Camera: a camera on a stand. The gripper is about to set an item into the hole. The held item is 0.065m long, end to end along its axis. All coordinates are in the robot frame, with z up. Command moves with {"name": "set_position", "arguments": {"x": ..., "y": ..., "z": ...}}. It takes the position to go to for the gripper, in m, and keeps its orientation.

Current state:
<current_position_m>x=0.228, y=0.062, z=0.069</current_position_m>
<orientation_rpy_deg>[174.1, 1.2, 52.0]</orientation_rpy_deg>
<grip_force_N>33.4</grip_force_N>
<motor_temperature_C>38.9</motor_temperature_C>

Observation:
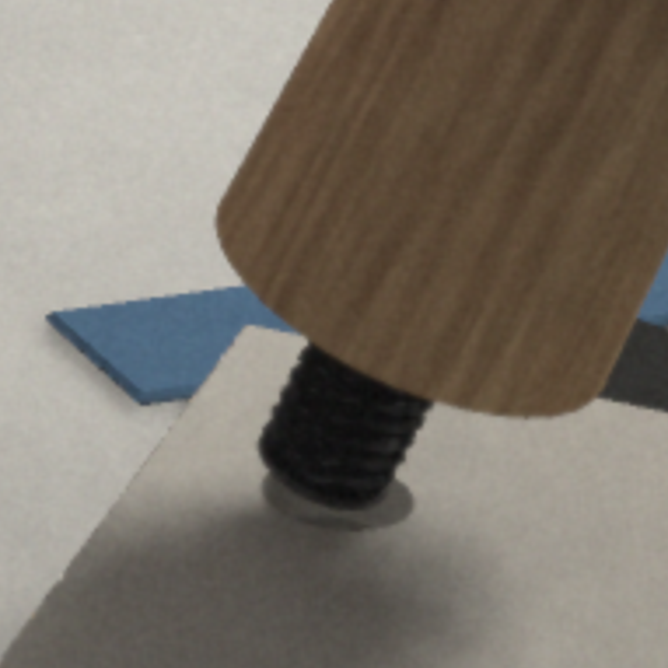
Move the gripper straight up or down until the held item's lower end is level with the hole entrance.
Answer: {"name": "set_position", "arguments": {"x": 0.228, "y": 0.062, "z": 0.066}}

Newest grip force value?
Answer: 33.4 N
